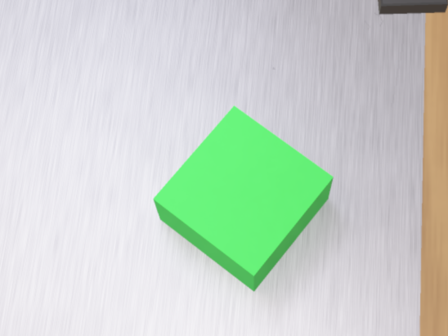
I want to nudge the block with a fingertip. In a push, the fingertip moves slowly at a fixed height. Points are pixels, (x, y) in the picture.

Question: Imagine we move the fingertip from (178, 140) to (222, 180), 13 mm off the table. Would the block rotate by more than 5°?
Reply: No.
